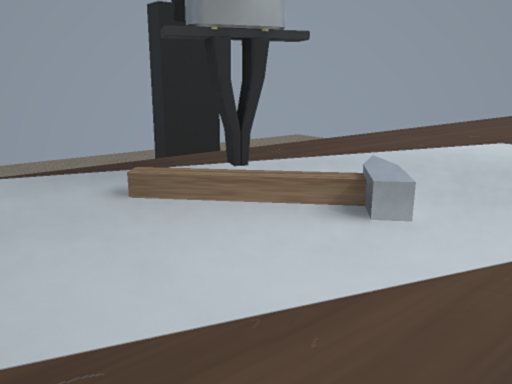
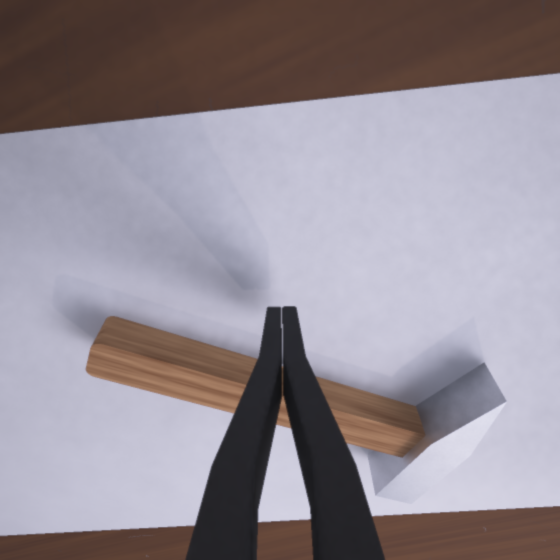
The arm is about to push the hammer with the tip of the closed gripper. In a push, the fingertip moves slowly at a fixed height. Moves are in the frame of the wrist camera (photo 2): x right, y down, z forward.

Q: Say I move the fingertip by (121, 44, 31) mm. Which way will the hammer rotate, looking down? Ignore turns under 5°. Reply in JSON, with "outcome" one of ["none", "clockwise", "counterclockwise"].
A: {"outcome": "clockwise"}

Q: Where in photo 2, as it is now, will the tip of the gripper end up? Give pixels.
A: (553, 418)

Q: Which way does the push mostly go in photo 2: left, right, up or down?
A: right

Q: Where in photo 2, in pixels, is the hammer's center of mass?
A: (410, 440)
